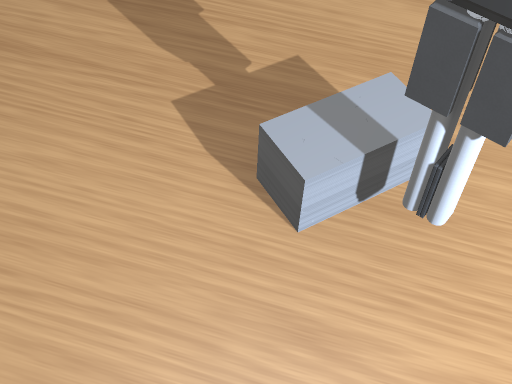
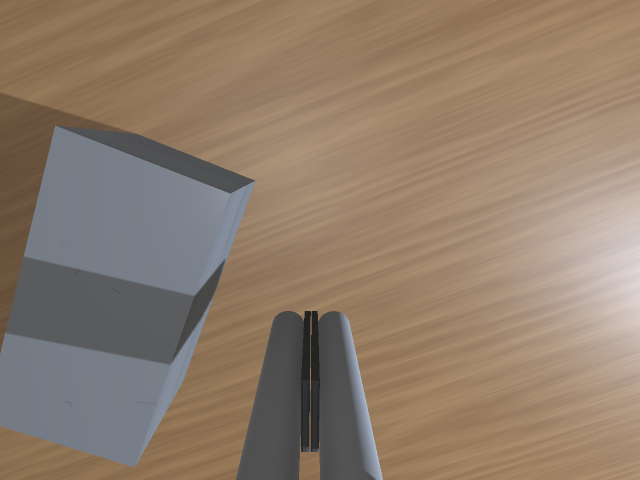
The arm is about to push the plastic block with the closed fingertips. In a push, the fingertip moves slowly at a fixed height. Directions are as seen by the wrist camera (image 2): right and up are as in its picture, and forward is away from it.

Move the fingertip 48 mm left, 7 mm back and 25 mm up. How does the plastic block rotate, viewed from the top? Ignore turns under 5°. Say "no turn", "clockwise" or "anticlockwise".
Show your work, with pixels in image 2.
The push goes from (310, 336) to (139, 253).
In image 2, it goes mostly left.
The center of mass is at (135, 286). Projected to the push's height, it's at (122, 297).
The push's line passes above the center of mass.
Pushing left, above the center of mass, turns it counterclockwise.
Answer: anticlockwise

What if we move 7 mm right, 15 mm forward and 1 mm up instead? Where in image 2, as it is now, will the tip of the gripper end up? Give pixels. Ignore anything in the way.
(332, 324)

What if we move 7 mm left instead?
(287, 336)
